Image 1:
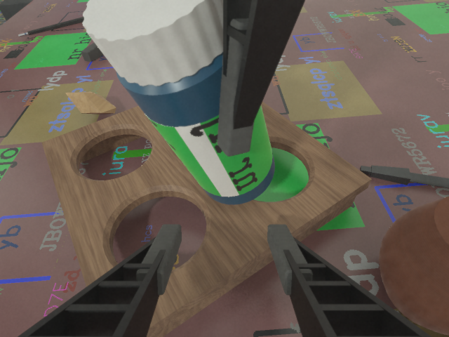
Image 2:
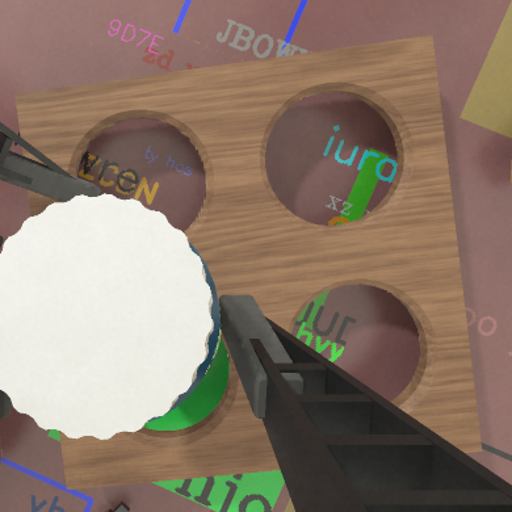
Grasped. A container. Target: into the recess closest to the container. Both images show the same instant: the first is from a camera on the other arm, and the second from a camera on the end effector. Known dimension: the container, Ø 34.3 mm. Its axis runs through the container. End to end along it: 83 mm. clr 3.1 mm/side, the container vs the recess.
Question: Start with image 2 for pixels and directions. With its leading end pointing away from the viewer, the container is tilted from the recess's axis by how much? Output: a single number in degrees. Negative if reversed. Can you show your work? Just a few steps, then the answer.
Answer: Leading end at (161, 324)
50 mm back along its center line: (132, 318)
If it were straight, that would be at (161, 396)
The difference has a component of 73.7 px toward the viewer
At about 5.11 px/mm, that's 73.7 / 5.11 = 14.4 mm
Its rear end leans asin(14.4 / 50) = 17° that way, so its leading end points away from the viewer
So: 17
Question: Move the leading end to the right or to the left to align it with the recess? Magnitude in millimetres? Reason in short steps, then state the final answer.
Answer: Leading end at (161, 324), recess at (164, 374)
Gap along the axis ≈ 5.7 mm
Pushed straight in, it lands at (161, 319)
Its miss has a component of 2.1 px to the left
Scale that way ≈ 3.31 px/mm
Offset = 2.1 / 3.31 = 0.6 mm
So: 0.6 mm right
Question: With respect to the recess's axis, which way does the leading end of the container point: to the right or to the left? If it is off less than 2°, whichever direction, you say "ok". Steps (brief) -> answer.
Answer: Leading end at (161, 324)
50 mm back along its center line: (132, 318)
If it were straight, that would be at (161, 396)
The difference has a component of 29.2 px to the left
At about 5.14 px/mm, that's 29.2 / 5.14 = 5.7 mm
Its rear end leans asin(5.7 / 50) = 7° that way, so its leading end points to the right
So: right
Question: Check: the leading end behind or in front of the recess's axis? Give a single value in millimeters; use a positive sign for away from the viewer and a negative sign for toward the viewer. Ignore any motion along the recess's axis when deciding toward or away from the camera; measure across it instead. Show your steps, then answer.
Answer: Image 2: leading end at (161, 324), recess at (164, 374)
Image 1: leading end at (237, 171), recess at (267, 165)
Let g be the gap along the axis, d the offset away from image 2's camera, and s the offset to the right in image 2
s ≈ -0.6 mm
In image 2 it looks -13.7 mm out along the axis: 0.35 g + 0.94 d + 0.01 s = -13.7
In image 1 it looks -3.3 mm out along the axis: 0.7 g + 0.41 d + 0.59 s = -3.3
Solving: g = 5.5 mm, d = -16.6 mm
So: -16.6
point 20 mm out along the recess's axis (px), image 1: (269, 133)
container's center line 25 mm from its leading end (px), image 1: (222, 140)
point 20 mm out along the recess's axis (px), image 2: (164, 403)
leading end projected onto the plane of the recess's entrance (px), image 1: (237, 179)
